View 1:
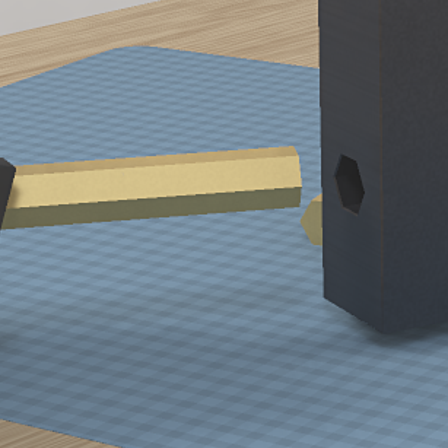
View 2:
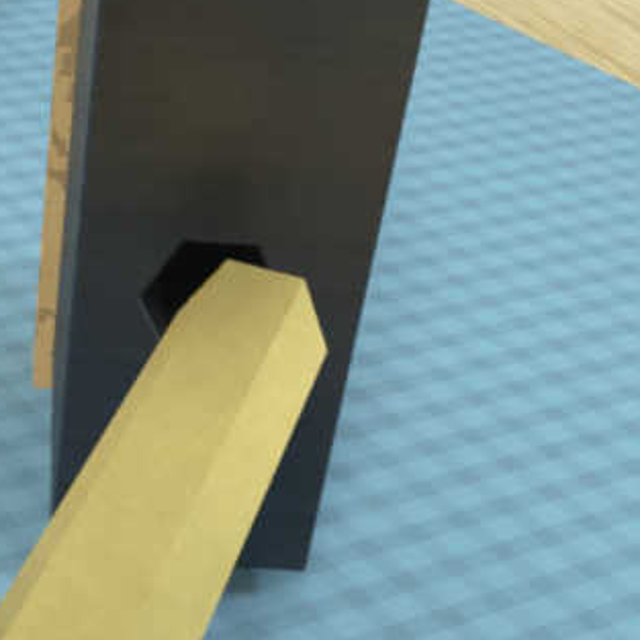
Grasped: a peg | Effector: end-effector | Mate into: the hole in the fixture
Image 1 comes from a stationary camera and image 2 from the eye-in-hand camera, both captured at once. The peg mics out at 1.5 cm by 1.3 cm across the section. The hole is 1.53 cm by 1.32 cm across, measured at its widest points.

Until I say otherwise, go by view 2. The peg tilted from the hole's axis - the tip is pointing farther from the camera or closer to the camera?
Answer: farther
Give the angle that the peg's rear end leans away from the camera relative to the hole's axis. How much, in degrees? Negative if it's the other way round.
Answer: -5
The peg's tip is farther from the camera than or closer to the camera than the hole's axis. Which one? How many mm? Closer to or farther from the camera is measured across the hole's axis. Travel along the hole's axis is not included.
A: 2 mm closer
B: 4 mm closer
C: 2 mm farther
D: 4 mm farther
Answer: B
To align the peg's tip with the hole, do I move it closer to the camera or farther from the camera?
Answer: farther
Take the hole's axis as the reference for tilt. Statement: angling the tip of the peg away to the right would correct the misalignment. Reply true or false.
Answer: false
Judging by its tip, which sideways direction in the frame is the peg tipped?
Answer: Right
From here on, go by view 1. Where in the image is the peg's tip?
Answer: (296,176)
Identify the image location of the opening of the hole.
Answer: (348,184)
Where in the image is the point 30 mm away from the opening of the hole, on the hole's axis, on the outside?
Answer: (238,203)
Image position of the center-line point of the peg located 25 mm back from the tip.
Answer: (193,184)
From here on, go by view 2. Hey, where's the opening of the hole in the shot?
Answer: (212,304)
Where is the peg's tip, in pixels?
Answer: (252,331)
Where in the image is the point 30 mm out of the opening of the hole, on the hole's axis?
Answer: (234,453)
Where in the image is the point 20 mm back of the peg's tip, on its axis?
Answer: (200,430)
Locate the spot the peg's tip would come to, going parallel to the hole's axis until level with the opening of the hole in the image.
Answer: (239,261)
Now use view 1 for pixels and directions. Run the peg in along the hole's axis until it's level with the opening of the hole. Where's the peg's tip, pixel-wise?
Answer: (352,167)
